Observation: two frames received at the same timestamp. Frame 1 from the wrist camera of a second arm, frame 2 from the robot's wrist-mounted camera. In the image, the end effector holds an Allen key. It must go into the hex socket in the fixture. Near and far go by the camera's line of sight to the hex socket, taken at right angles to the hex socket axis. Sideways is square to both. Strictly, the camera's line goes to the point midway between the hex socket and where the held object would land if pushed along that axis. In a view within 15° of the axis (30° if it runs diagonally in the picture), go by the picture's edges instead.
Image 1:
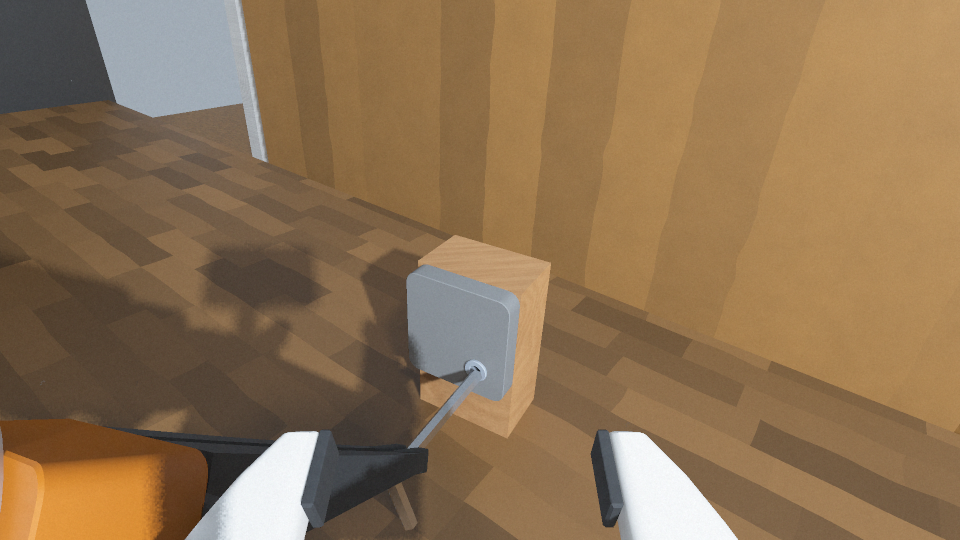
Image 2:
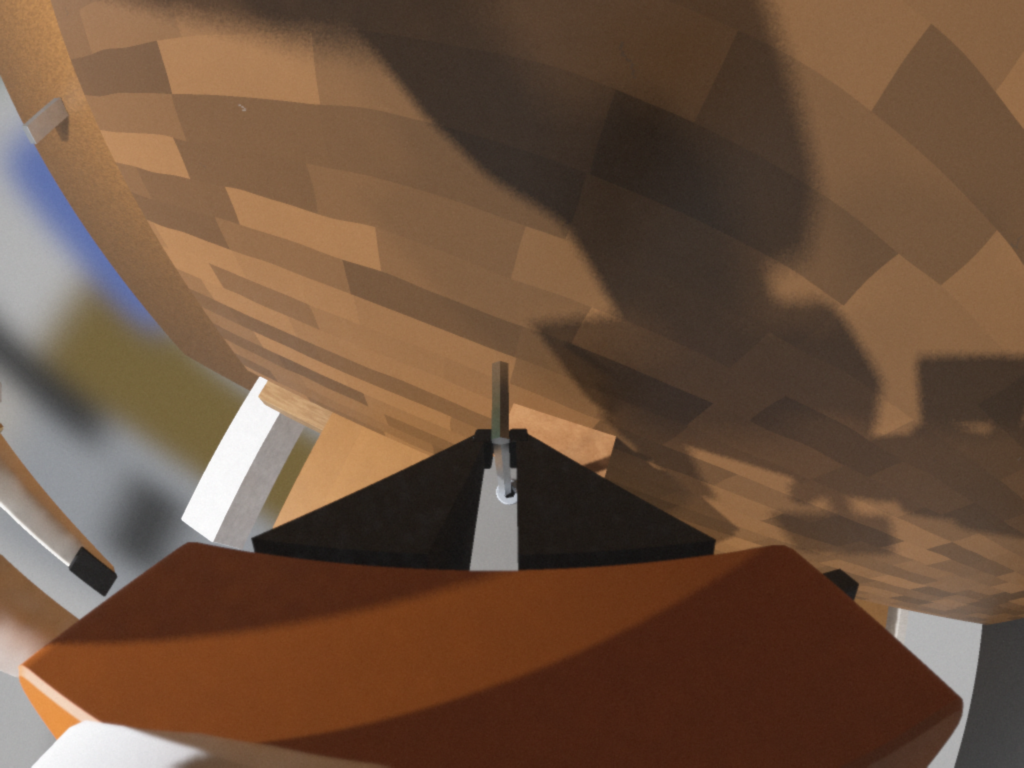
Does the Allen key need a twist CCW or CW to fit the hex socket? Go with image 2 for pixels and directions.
It needs a 21° twist CW.
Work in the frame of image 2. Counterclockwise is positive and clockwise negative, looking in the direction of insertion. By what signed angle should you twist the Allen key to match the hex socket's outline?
-21°
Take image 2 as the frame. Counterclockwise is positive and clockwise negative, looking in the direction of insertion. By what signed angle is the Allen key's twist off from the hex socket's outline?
+21°
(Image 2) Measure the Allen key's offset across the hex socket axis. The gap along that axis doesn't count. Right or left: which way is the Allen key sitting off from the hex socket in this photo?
left
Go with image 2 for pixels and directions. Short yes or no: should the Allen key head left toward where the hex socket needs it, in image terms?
No
